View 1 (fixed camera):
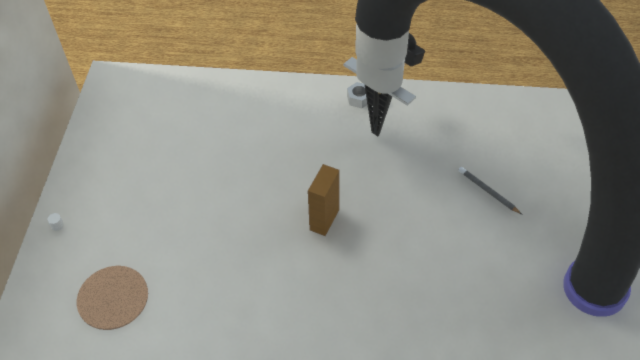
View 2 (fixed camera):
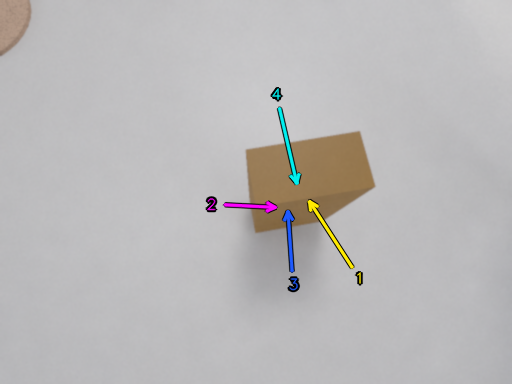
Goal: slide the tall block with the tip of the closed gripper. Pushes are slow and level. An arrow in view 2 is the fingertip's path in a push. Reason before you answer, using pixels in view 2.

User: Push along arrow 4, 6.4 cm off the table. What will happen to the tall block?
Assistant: Center of mass: (294, 195)
Path: (279, 108) to (296, 182)
The push is 6.4 cm up, and the edge of the base is 1.3 cm past the center of mass.
Tipping takes table friction over about 0.2, and most tables have more.
Answer: It starts to tip over.
